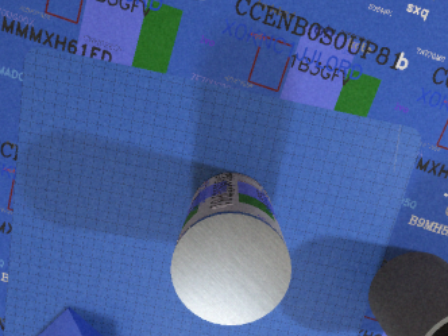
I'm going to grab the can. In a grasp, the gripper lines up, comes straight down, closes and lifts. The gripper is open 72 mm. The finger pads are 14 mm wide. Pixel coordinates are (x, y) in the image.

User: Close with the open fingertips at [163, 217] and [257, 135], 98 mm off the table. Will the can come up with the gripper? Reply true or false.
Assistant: false
